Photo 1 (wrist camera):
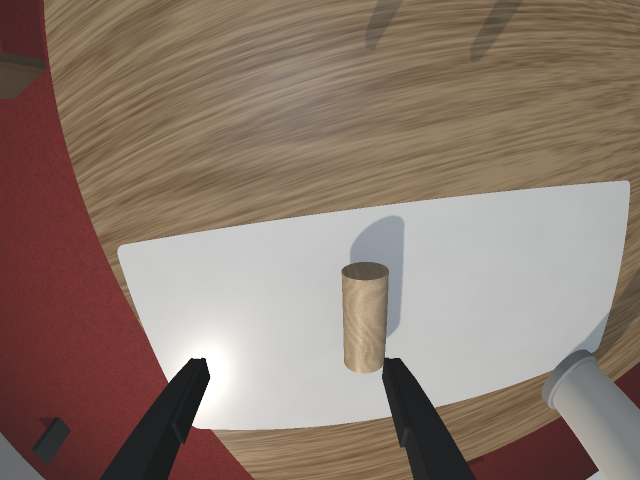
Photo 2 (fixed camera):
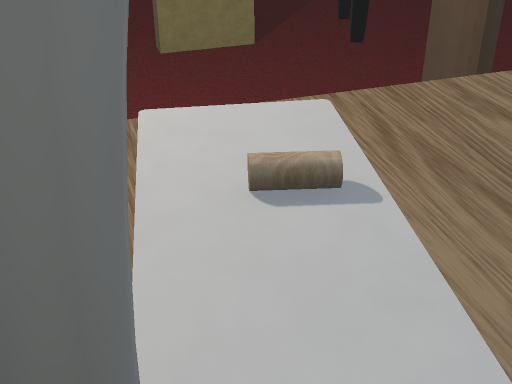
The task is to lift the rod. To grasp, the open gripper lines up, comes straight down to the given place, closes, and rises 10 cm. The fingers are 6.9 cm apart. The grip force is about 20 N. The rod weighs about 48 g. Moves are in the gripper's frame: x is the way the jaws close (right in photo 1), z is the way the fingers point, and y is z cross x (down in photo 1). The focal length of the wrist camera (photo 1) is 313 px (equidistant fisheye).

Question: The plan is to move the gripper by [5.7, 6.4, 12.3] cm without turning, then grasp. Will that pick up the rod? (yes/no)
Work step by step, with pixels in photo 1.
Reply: Open fingertips: [334, 331] and [415, 326]
Their height above the table: 1.2 cm
Way in: clear.
The fingers overlap it by 2.3 cm from their tips.
Width at the pads: 3.5 cm
Once gripped, the pads press on it about 5° from head-on.
Weight: about 48 g
Center of mass: [365, 319], 1.4 cm horizontally from the middle of where it's gripped
The pads can hold that.
Answer: yes

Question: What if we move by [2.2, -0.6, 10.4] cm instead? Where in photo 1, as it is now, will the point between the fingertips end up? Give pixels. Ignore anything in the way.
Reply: [335, 259]

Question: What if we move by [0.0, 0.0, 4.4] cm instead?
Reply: [298, 313]

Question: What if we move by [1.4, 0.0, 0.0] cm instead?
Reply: [330, 370]

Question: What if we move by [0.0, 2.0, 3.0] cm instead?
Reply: [299, 361]

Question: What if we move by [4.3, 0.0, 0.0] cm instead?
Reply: [403, 365]

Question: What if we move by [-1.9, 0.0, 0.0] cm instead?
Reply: [245, 369]

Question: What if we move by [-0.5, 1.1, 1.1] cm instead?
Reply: [284, 373]

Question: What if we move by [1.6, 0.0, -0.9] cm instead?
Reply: [337, 386]
